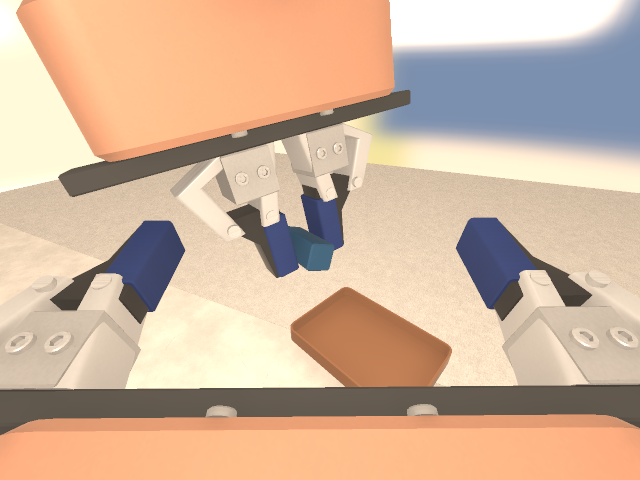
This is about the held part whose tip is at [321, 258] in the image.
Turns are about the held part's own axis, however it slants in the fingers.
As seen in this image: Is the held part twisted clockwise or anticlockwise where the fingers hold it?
Clockwise
